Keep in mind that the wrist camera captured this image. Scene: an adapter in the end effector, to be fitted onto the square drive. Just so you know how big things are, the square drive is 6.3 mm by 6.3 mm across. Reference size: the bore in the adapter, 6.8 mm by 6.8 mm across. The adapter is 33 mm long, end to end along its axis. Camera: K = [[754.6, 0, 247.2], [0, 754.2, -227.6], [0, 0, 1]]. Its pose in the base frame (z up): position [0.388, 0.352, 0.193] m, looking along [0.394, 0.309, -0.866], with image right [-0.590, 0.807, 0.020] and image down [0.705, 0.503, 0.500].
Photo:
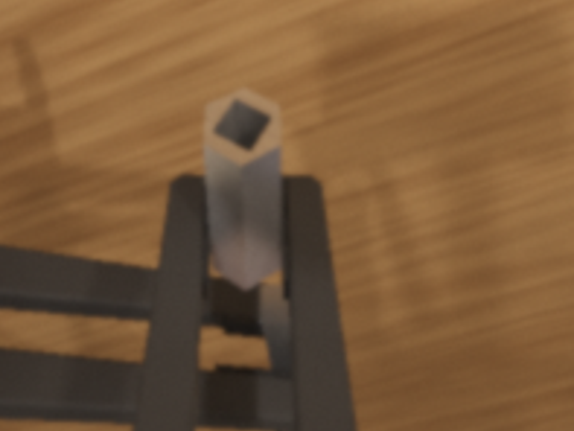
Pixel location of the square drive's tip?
(279, 303)
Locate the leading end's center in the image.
(246, 249)
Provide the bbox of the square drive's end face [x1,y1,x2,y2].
[260, 282, 298, 324]
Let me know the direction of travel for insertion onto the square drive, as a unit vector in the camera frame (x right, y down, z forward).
[0.11, 0.87, 0.48]
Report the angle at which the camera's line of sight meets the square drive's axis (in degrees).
26°
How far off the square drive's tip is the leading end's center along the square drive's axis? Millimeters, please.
12.4 mm
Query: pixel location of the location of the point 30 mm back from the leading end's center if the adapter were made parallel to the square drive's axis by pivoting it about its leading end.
(224, 136)
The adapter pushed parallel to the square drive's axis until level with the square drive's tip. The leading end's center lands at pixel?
(254, 289)
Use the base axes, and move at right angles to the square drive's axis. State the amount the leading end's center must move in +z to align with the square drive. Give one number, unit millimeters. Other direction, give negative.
2.6
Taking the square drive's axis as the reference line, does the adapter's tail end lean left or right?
Right
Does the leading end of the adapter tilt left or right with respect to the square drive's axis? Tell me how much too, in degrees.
Left, 5°
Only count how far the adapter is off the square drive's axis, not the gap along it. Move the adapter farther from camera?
No
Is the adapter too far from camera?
Yes
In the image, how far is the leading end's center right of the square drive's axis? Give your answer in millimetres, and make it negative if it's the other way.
-3.8
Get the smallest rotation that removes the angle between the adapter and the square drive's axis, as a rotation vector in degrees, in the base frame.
[0, 0, 5]
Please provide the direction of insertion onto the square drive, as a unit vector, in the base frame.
[0.74, 0.68, 0.02]
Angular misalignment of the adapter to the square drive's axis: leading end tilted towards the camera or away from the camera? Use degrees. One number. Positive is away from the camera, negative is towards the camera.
1
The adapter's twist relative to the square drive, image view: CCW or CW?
CW
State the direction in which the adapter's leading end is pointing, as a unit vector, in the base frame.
[0.80, 0.60, 0.02]
